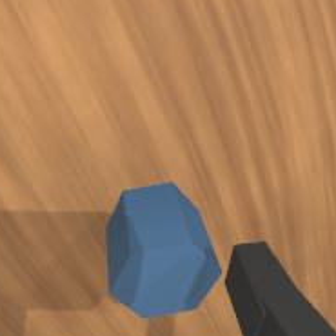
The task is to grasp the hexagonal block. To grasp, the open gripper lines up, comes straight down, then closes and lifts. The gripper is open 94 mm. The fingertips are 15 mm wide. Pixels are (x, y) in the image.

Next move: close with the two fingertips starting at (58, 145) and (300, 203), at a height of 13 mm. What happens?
The fingers miss it, and close on air.
